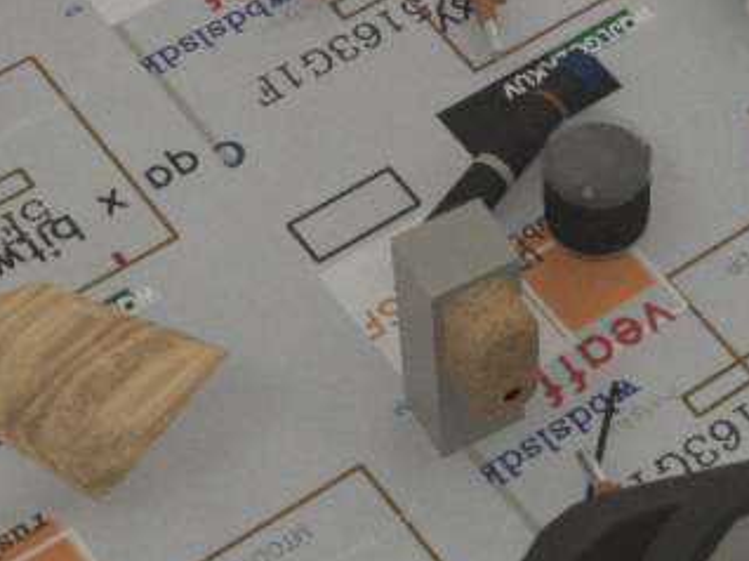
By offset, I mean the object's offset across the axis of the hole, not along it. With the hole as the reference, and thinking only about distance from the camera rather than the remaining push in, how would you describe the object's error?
Further from the camera than the target
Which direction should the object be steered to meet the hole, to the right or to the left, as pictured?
It should be steered to the left.
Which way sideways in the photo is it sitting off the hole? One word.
right
